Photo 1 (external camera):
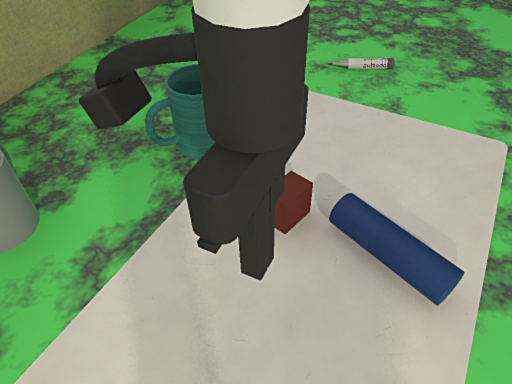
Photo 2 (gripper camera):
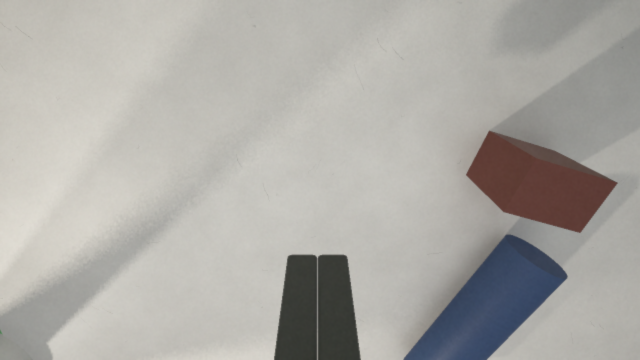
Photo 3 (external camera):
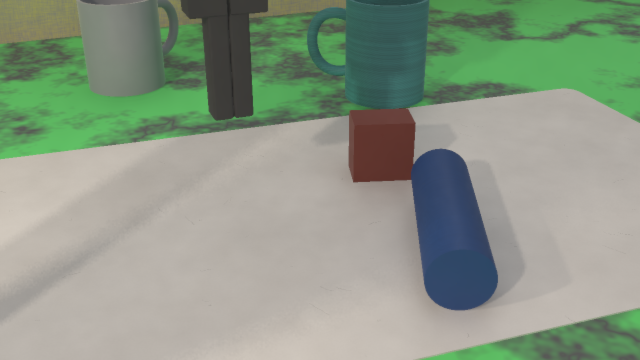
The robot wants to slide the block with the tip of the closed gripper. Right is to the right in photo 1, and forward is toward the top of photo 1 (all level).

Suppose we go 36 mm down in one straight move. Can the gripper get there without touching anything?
Yes.
